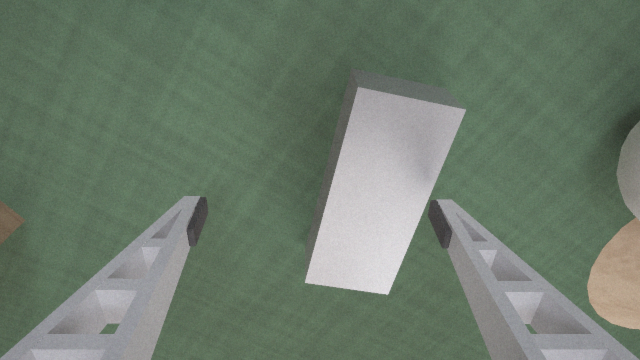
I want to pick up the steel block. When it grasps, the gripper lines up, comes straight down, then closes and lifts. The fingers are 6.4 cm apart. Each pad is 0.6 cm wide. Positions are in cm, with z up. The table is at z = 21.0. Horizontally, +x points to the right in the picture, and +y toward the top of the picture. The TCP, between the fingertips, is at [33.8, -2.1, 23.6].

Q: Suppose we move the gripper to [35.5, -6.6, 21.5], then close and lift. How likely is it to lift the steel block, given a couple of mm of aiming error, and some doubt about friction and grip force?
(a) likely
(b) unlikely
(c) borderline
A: b
